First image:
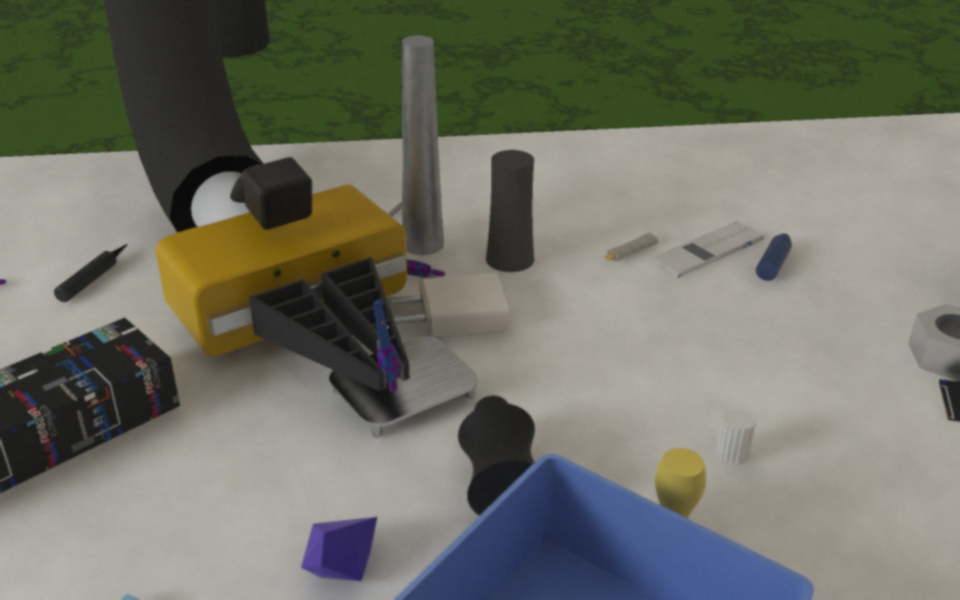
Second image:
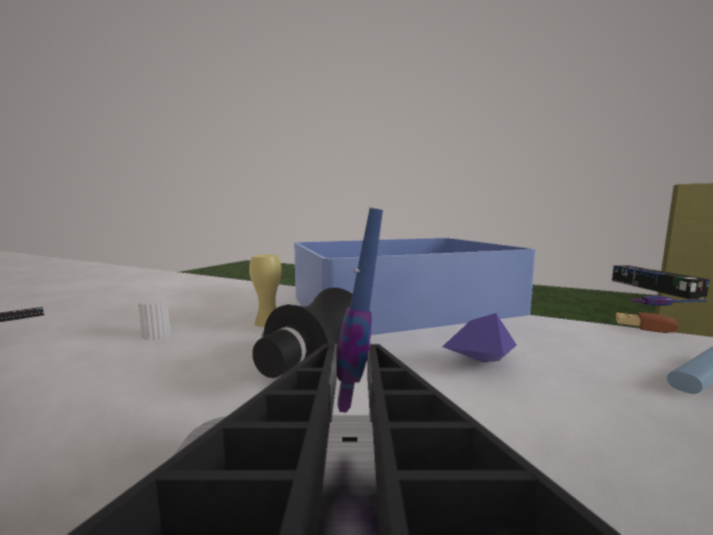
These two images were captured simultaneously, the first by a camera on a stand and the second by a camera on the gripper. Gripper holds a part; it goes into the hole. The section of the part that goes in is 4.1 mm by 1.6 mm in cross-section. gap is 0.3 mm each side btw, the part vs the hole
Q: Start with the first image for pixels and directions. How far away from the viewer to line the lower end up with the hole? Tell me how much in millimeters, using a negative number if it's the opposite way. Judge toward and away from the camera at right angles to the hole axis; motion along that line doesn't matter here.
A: 1
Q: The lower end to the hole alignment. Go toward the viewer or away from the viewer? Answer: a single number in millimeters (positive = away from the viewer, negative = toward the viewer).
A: 1
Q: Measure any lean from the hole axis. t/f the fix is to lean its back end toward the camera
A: false
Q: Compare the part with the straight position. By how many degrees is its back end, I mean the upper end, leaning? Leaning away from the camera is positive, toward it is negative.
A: -10°
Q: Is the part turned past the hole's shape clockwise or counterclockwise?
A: counterclockwise
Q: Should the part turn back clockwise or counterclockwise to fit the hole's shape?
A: clockwise
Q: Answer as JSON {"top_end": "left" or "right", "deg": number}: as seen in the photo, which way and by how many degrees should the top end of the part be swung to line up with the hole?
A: {"top_end": "right", "deg": 5}
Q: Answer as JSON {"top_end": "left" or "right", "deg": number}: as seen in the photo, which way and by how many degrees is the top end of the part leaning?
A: {"top_end": "left", "deg": 5}
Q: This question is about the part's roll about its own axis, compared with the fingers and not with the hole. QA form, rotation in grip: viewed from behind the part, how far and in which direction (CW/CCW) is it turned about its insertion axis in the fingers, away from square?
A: 11° CCW
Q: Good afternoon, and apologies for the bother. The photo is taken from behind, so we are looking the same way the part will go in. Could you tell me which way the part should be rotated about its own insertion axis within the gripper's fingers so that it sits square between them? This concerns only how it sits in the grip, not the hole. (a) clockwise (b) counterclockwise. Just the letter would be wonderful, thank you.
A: a
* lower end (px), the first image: (394, 391)
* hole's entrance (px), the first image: (389, 403)
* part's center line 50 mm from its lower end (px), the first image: (380, 319)
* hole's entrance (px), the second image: (349, 439)
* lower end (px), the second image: (342, 411)
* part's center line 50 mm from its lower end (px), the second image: (370, 246)
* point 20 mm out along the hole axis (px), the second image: (349, 376)
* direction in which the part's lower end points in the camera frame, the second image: [-0.16, 0.99, 0.06]
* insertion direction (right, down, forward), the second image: [0.00, 0.99, 0.16]
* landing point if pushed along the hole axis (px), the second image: (342, 435)
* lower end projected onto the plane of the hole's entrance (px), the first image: (394, 403)
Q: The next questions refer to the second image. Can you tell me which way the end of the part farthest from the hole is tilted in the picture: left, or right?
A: Right
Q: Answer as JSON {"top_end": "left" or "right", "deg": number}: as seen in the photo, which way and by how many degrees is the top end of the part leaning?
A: {"top_end": "right", "deg": 9}
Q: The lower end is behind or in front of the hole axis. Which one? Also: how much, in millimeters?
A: behind, 2 mm
